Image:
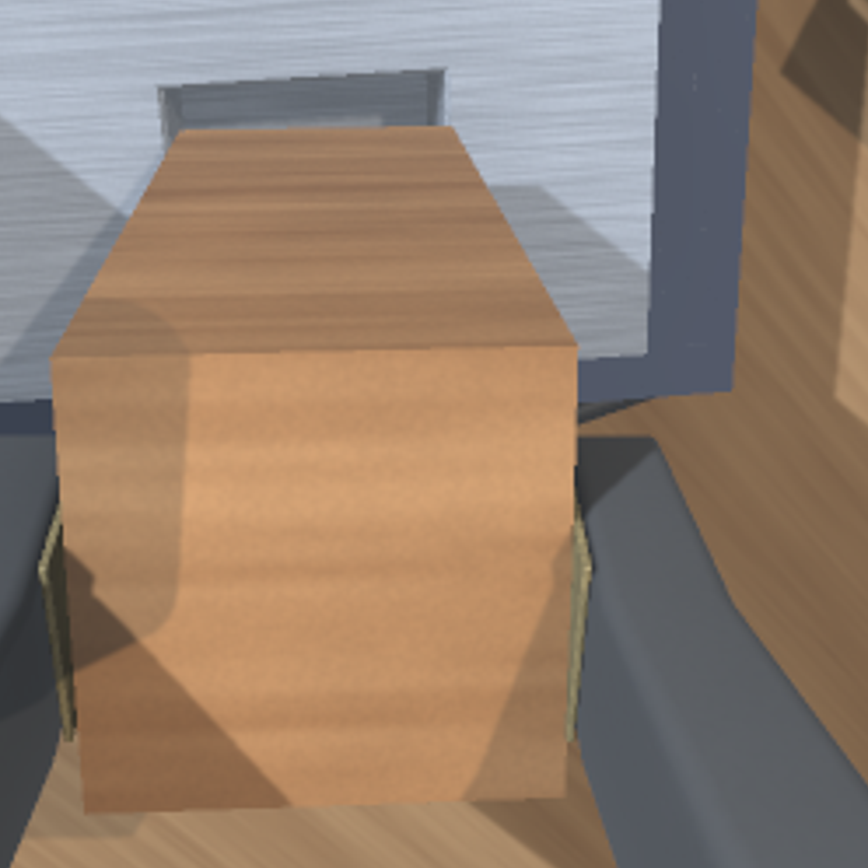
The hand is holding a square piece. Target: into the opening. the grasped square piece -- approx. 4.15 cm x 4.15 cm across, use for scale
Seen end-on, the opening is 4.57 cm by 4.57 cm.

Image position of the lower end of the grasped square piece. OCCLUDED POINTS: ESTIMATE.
(319, 259)

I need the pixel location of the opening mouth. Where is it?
(313, 213)

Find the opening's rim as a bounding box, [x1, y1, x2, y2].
[163, 74, 450, 344]

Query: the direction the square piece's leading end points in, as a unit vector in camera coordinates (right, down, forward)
[-0.04, -0.25, 0.97]

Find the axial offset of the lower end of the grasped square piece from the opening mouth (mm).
18.5 mm

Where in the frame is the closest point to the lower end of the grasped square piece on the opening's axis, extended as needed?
(316, 256)

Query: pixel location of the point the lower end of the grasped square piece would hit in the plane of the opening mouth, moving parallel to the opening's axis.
(315, 216)

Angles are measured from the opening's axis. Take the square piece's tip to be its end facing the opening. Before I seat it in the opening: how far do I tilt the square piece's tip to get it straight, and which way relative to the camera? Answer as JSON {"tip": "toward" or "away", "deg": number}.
{"tip": "toward", "deg": 8}

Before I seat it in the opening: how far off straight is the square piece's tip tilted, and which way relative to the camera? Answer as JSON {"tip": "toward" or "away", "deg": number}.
{"tip": "away", "deg": 8}

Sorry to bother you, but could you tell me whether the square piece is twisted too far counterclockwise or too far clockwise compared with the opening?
Clockwise

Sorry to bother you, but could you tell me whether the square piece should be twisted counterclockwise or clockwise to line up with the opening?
Counterclockwise
